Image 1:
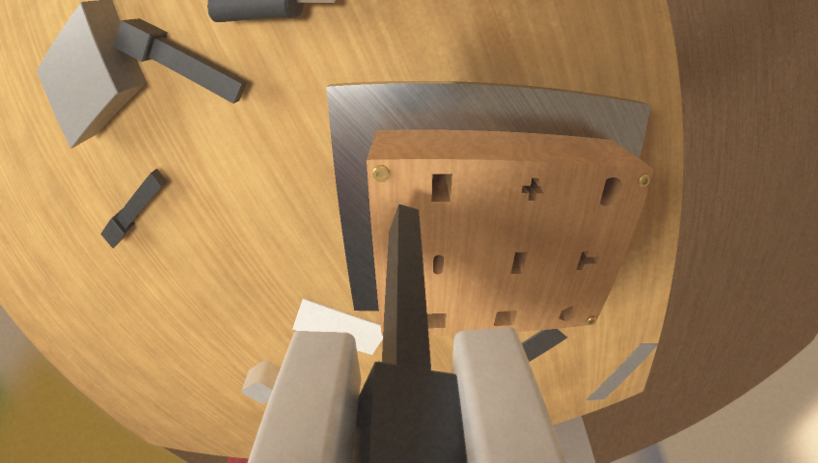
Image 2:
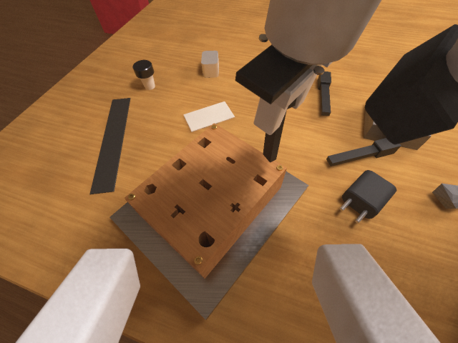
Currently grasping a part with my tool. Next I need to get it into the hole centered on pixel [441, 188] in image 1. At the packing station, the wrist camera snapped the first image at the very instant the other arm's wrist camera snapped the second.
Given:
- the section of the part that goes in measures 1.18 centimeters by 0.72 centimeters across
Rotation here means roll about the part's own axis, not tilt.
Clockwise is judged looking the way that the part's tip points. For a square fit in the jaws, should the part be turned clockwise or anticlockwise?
anticlockwise
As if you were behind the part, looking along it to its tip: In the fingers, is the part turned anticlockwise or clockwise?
clockwise
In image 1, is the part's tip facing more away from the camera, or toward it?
away
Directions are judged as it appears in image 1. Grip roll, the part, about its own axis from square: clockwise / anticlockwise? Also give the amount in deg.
clockwise, 19.0°
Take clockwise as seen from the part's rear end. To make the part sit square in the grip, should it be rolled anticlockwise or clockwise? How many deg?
anticlockwise, 19.0°
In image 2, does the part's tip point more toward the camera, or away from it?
away
